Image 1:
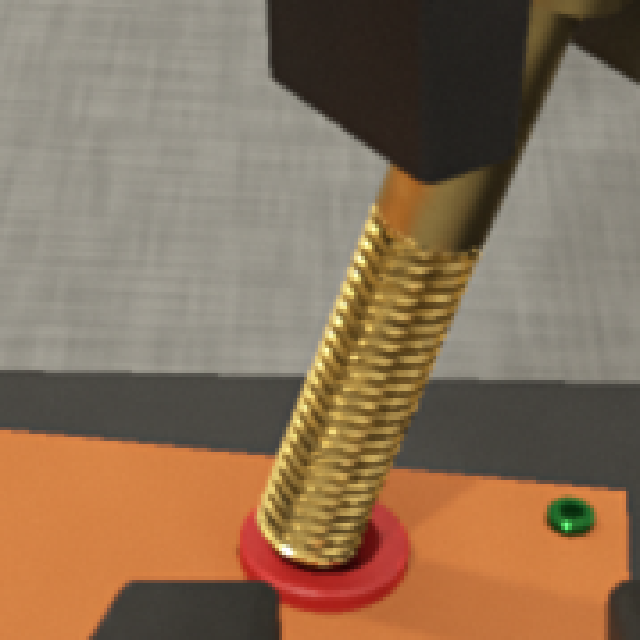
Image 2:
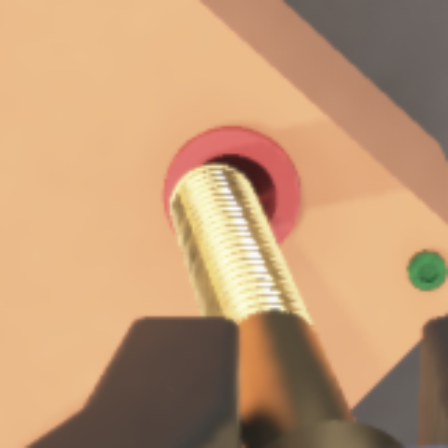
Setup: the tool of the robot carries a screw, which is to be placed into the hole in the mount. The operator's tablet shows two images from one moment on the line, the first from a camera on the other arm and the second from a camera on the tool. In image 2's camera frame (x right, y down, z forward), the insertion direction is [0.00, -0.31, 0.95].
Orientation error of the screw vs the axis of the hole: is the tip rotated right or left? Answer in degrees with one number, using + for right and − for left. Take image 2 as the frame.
-12.1

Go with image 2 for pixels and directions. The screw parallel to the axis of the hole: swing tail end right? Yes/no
no

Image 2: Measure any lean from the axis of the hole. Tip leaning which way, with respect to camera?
Toward the camera.

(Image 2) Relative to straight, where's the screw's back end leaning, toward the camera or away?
It's leaning away from the camera.

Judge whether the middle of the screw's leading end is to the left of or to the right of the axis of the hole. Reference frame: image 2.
left

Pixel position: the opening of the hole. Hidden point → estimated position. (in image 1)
(324, 537)

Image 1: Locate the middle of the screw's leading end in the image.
(307, 530)

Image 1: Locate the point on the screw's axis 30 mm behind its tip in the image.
(411, 269)

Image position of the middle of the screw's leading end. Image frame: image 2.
(211, 203)

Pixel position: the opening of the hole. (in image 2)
(231, 198)

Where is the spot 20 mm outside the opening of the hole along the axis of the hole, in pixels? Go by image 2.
(225, 251)

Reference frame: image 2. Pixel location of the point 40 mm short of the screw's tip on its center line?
(279, 382)

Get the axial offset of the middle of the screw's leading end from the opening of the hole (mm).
1.9 mm

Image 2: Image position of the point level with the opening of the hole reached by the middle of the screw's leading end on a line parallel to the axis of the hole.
(212, 198)

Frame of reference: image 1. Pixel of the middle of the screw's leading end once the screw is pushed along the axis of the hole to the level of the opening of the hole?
(305, 546)
